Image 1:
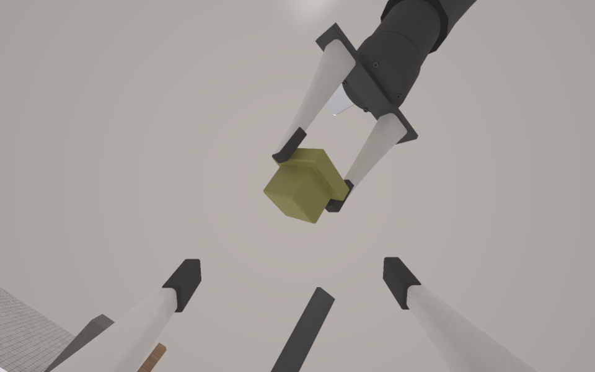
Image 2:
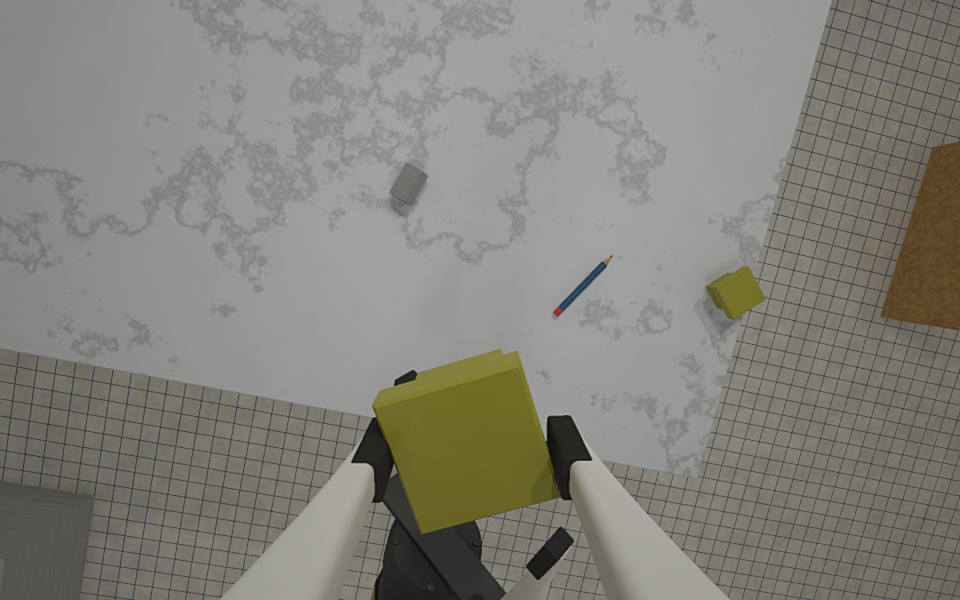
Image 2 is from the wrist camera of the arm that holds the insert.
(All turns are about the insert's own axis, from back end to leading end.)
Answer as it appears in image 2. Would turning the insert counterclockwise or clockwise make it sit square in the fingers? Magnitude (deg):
17° clockwise

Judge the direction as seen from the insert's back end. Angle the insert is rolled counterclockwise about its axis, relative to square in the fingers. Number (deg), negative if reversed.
17

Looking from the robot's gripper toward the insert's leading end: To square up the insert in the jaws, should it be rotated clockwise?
Yes
